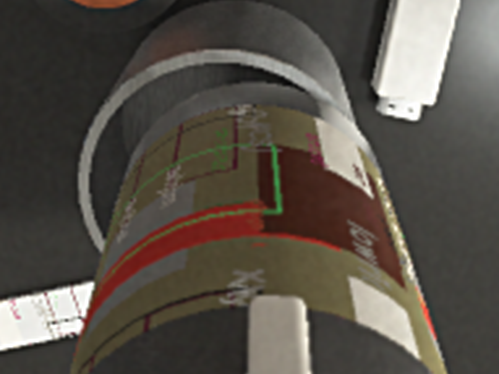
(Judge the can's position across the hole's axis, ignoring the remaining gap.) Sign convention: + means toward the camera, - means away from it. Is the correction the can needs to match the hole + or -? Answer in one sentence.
The correction is +.

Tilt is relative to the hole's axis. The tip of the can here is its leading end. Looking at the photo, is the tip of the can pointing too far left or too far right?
It's pointing too far left.

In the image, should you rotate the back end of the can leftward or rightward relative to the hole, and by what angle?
Leftward, 1.7°

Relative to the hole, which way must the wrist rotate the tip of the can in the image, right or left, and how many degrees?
Right, 1.7 degrees

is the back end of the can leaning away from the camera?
yes

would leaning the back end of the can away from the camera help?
no

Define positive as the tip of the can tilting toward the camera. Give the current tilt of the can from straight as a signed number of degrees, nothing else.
2.3

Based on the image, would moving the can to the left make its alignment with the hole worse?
No

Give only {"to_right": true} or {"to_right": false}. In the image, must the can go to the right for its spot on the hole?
{"to_right": false}
